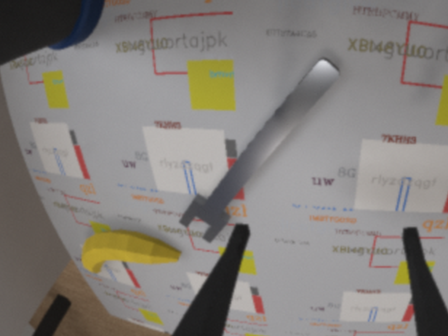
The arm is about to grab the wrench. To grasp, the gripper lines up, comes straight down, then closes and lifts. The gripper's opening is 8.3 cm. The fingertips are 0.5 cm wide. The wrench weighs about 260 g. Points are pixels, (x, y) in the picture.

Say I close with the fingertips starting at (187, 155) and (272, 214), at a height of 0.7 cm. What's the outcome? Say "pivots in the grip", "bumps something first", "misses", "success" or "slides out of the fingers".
success
